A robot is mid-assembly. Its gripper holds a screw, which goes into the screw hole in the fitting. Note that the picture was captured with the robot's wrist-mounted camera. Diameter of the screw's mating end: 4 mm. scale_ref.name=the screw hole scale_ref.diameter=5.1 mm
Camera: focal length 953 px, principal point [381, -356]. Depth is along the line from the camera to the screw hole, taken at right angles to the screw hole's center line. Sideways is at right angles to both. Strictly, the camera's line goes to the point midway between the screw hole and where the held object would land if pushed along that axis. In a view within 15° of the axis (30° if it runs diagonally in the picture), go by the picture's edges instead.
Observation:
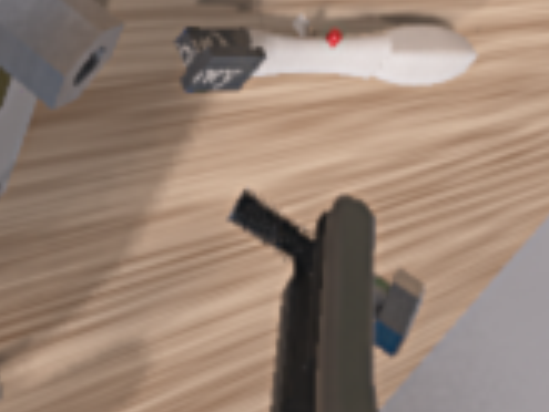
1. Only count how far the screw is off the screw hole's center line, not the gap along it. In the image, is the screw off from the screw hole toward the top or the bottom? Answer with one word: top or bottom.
bottom
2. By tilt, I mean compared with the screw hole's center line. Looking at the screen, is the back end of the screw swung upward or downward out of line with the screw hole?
upward
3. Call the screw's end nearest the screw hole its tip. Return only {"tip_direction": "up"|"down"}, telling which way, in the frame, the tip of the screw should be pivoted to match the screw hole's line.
{"tip_direction": "up"}
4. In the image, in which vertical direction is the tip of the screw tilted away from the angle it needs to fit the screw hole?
Down
